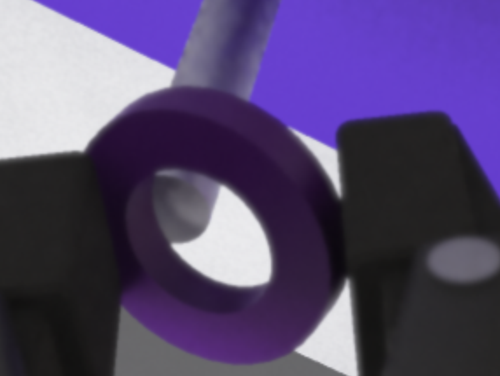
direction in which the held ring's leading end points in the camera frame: [0.46, -0.61, 0.65]
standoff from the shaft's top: 4 mm
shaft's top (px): x=168, y=210
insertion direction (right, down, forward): [0.19, -0.73, 0.66]
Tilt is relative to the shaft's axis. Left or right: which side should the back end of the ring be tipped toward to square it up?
Right
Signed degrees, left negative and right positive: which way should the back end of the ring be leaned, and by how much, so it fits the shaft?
+17°
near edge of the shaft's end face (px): x=178, y=177
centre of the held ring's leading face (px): x=222, y=217
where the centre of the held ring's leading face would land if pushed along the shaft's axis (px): x=232, y=183
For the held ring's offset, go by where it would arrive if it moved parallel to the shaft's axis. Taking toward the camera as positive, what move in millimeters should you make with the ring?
-5 mm
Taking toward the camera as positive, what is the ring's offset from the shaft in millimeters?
5 mm
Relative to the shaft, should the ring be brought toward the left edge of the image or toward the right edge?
It should be brought toward the left edge.
